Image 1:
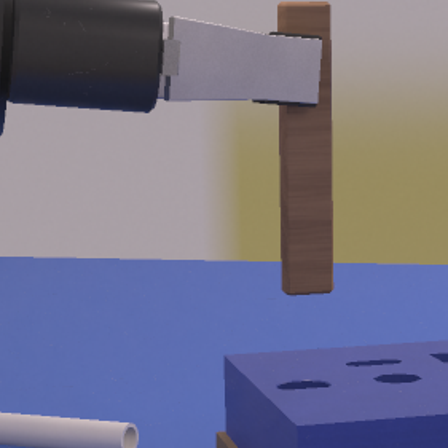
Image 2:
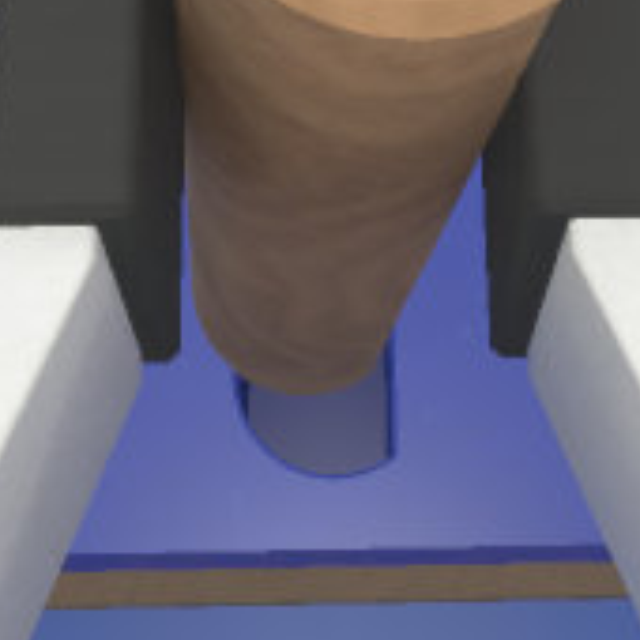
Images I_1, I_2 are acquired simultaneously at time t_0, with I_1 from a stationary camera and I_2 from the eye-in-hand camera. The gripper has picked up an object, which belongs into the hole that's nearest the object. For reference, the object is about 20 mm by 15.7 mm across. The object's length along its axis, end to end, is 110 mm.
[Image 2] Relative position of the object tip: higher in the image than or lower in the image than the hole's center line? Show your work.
Lower end at [304, 283], hole at [334, 373]
Gap along the axis ≈ 35.5 mm
Pushed straight in, it lands at [309, 344]
Its miss has a component of 29.2 px up in the image
Scale that way ≈ 9.67 px/mm
Offset = 29.2 / 9.67 = 3.0 mm
Answer: higher
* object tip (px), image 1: [307, 292]
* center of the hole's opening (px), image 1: [303, 385]
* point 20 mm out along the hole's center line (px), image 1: [302, 333]
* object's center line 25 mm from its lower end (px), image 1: [306, 227]
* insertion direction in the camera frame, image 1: [0.02, 0.99, 0.11]
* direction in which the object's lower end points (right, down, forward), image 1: [0.01, 0.99, 0.17]
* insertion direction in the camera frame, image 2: [-0.02, 0.36, 0.93]
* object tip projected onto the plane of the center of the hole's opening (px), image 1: [309, 383]
